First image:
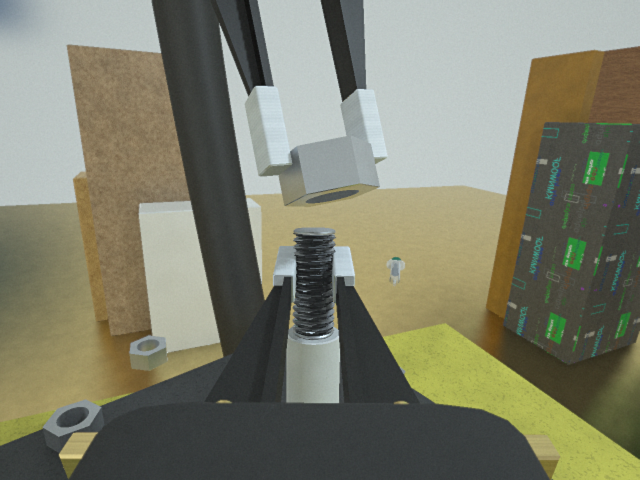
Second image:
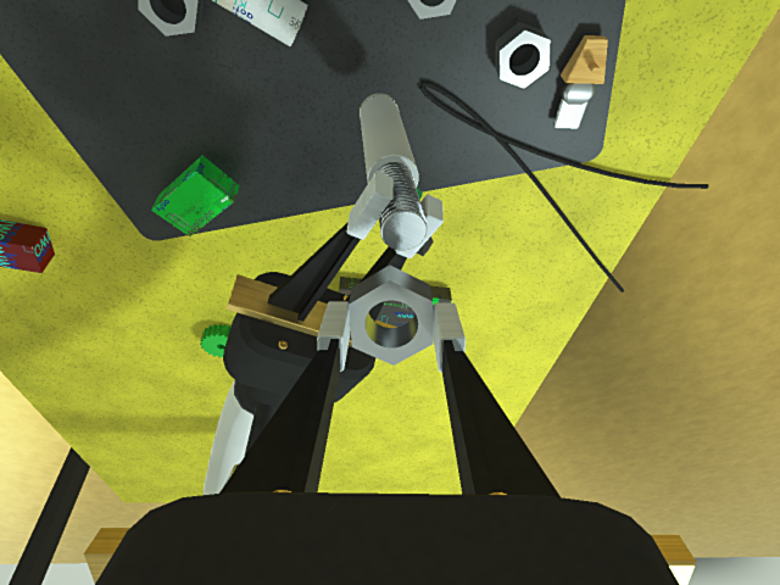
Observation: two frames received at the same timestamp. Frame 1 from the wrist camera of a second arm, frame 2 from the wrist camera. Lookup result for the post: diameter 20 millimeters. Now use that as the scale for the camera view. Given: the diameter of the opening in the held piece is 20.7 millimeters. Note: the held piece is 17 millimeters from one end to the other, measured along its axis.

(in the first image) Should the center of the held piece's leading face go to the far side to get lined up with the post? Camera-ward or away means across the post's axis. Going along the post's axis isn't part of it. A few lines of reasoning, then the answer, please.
The first image: leading end at (332, 196), post at (314, 229)
The second image: leading end at (391, 306), post at (404, 231)
Let g be the gap along the axis, d the offset away from the first image's camera, and s the offset to the right in the first image
s ≈ 7.1 mm
In the first image it looks 12.5 mm out along the axis: 0.99 g + 0.12 d = 12.5
In the second image it looks 29.2 mm out along the axis: 0.53 g - 0.64 d + 0.55 s = 29.2
Solving: g = 15.8 mm, d = -26.4 mm
=> Yes
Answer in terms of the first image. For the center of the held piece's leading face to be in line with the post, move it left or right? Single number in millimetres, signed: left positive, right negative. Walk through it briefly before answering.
Leading end at (332, 196), post at (314, 229)
Gap along the axis ≈ 15.9 mm
Pushed straight on, it lands at (331, 238)
Its miss has a component of 16.9 px right
Scale that way ≈ 2.38 px/mm
Offset = 16.9 / 2.38 = 7.1 mm
=> 7.1
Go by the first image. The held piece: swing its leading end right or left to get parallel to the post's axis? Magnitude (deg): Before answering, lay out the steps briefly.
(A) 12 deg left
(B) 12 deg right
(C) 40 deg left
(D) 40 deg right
Leading end at (332, 196)
10 mm back along its center line: (327, 171)
If it were straight, that would be at (332, 170)
The difference has a component of 5.6 px left
At about 2.65 px/mm, that's 5.6 / 2.65 = 2.1 mm
Its rear end leans asin(2.1 / 10) = 12° that way, so its leading end points right
=> A
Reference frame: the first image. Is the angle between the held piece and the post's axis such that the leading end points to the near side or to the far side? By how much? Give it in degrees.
Near side, 11 deg
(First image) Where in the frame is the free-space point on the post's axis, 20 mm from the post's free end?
(315, 185)
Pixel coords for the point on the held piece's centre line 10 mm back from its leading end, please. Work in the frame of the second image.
(391, 316)
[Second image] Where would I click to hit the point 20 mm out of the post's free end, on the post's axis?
(410, 259)
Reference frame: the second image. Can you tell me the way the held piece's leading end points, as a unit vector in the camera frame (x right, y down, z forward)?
[0.01, -0.40, 0.92]
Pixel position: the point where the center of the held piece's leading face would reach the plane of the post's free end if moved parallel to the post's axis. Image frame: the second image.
(388, 282)
